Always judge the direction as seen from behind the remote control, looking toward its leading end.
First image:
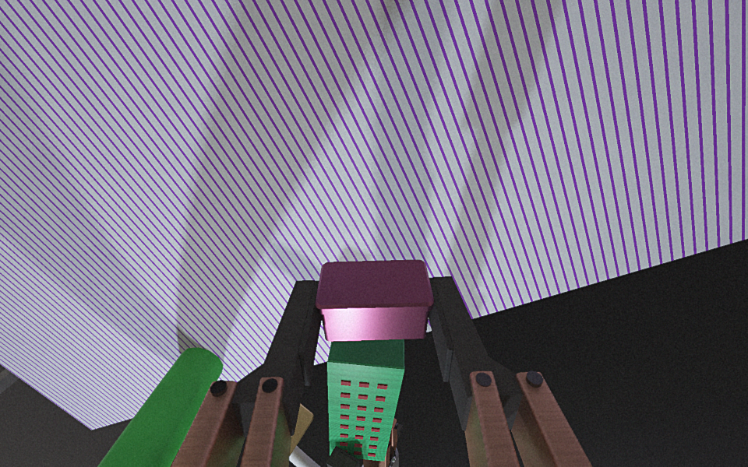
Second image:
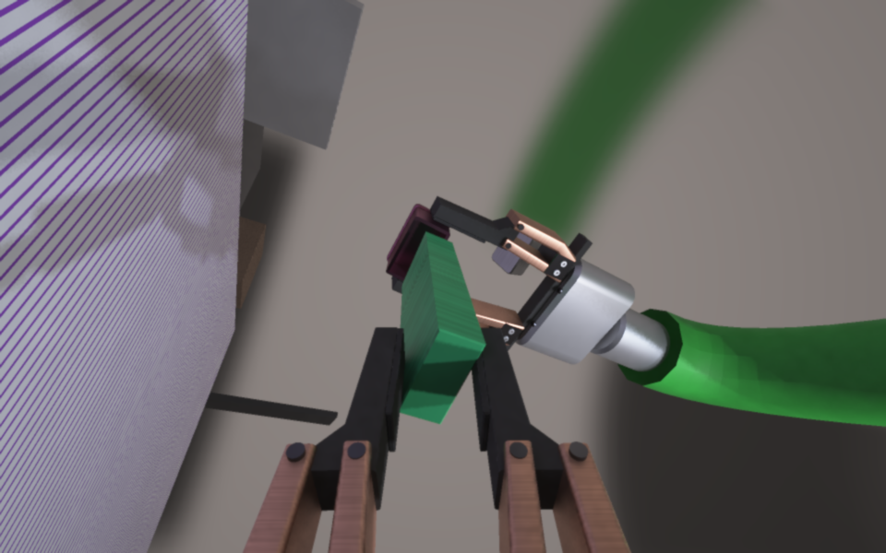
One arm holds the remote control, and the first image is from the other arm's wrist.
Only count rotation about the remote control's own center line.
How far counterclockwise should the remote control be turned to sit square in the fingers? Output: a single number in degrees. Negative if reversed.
24
